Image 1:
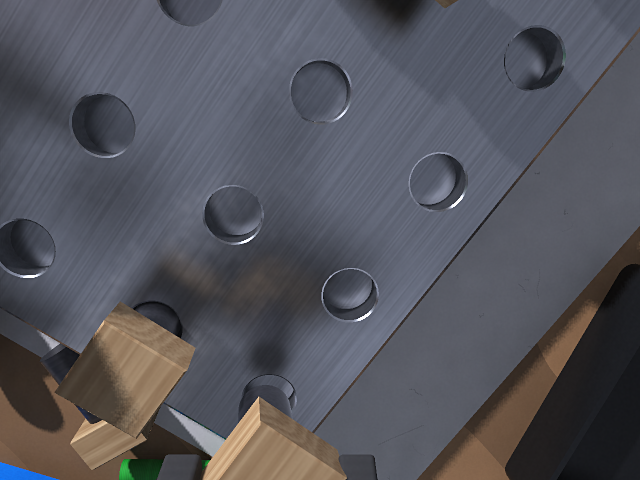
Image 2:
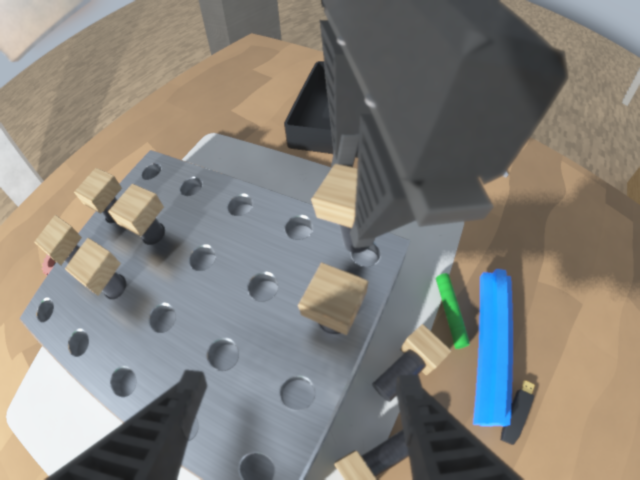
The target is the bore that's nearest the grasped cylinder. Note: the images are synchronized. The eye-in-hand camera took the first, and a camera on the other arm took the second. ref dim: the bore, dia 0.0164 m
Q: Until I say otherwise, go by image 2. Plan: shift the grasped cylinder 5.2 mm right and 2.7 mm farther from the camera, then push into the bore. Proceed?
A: Not yet. Tilt the grasped cylinder's tail end 9 deg right, pivoting on its tip. Then make that move, and slide it straight in.
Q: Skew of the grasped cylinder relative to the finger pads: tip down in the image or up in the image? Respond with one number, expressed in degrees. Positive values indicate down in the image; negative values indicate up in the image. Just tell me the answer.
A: +8
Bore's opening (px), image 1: [269, 399]
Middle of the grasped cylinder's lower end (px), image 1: [264, 410]
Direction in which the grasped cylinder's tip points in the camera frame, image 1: [-0.14, -0.10, 0.99]
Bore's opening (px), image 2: [365, 252]
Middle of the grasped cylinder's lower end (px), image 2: [357, 241]
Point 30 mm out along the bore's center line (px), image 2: [370, 221]
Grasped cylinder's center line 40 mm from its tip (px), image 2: [346, 188]
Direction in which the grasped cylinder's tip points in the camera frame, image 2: [0.17, 0.57, 0.80]
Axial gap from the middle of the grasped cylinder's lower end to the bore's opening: 15.2 mm
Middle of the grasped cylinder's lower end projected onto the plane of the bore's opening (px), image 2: [356, 256]
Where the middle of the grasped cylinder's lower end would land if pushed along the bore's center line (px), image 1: [266, 382]
